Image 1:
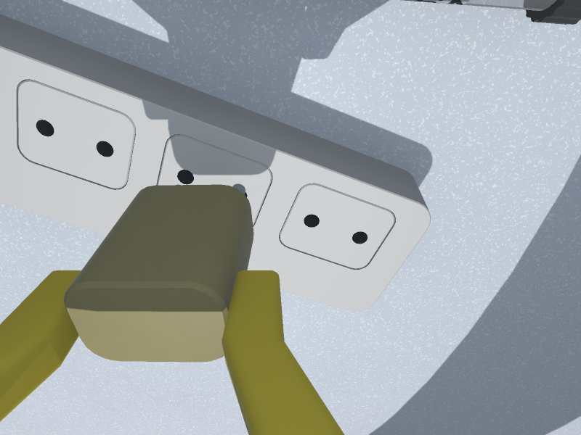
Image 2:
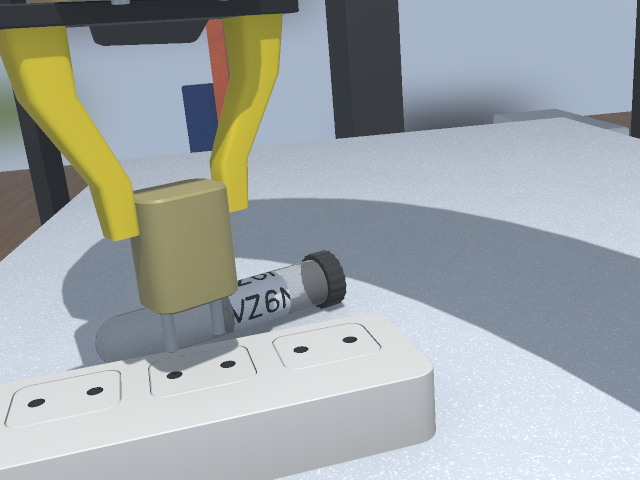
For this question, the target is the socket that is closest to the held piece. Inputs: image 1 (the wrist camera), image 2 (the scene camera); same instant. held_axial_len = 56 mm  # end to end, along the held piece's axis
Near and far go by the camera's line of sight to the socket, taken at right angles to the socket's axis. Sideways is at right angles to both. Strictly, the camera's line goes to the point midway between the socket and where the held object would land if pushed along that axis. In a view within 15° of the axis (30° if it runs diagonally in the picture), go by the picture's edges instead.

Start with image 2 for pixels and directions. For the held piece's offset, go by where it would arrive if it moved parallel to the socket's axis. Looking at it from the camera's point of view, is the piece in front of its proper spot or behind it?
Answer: behind
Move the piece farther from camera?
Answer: No
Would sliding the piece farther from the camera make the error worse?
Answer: Yes
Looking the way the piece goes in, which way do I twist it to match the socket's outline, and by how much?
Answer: Clockwise, 22.9°
